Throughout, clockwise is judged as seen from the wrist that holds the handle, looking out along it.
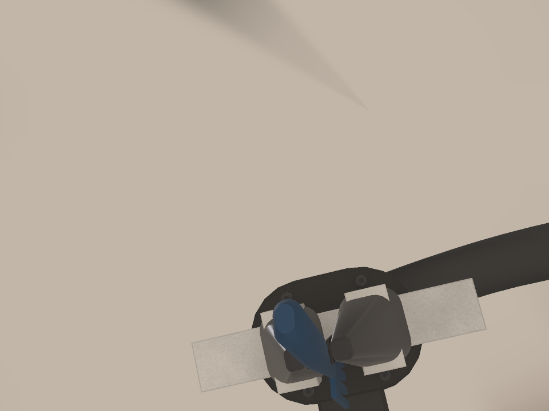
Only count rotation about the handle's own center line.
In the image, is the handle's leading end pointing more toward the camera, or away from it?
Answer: Toward
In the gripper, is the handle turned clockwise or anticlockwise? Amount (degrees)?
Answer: Anticlockwise, 6°
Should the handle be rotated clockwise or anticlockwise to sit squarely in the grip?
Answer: Clockwise
